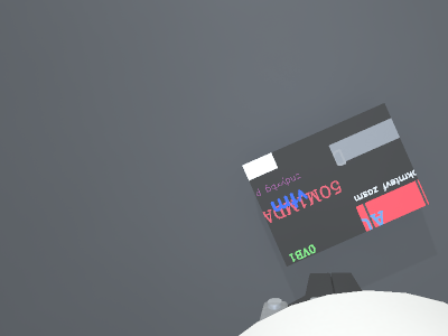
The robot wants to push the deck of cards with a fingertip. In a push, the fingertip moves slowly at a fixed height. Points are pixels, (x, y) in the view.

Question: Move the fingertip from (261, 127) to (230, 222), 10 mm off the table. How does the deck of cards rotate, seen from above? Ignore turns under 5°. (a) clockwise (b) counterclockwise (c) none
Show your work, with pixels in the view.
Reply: In the view, it goes mostly down.
The center of mass is at (334, 182).
The push's line passes left of the center of mass.
Pushing down, left of the center of mass, turns it counterclockwise.
Answer: b
